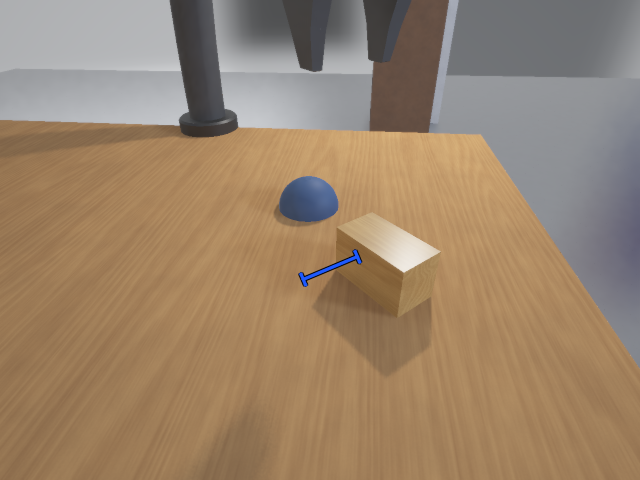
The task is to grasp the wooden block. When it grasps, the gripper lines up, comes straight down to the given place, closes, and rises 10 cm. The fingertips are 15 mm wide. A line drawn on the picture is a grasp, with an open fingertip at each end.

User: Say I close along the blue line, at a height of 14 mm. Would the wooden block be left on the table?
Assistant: Yes
